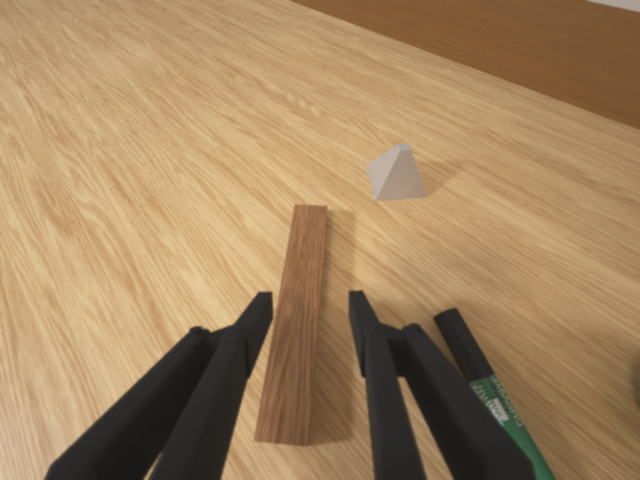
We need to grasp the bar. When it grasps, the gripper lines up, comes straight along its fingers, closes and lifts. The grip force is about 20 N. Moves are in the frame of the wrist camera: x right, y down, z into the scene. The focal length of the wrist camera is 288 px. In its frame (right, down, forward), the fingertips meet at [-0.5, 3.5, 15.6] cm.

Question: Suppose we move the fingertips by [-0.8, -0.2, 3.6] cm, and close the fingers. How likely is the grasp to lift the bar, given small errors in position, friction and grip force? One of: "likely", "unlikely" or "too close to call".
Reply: likely

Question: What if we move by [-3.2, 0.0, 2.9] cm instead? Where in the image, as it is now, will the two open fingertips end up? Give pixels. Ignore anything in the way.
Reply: [230, 294] and [294, 293]
